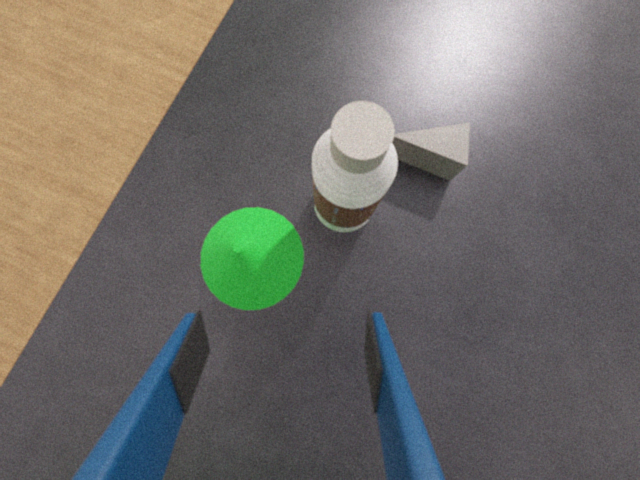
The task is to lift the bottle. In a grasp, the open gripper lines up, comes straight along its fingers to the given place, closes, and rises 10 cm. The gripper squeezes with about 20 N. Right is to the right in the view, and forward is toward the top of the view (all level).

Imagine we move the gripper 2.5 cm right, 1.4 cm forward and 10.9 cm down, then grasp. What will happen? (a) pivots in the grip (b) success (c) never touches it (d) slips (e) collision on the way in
c

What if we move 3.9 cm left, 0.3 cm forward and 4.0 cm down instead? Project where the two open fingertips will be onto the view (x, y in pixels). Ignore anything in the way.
(146, 313) and (259, 313)

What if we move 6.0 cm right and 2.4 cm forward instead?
(404, 250) and (557, 250)

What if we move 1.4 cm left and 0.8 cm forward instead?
(162, 302) and (319, 301)

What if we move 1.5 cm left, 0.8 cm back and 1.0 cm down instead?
(167, 352) and (314, 352)
